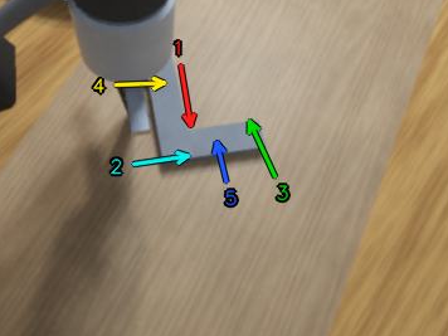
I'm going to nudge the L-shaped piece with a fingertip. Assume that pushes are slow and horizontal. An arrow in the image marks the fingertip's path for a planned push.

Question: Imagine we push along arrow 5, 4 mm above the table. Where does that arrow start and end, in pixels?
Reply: From [226, 181] to [216, 142]

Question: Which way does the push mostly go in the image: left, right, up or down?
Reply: up

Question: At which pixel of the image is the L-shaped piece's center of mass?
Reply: [189, 120]

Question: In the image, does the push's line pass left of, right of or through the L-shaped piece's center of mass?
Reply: Right of it

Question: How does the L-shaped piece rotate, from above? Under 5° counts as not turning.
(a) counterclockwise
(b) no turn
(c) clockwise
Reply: a
